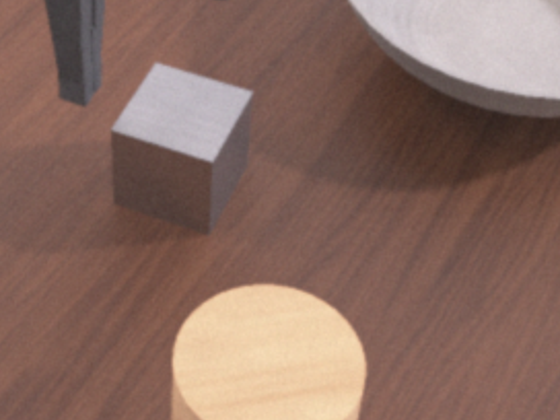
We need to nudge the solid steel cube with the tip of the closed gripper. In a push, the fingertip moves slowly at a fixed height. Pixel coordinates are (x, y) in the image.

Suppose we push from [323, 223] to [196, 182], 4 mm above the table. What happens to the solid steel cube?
It slides along with almost no turn.
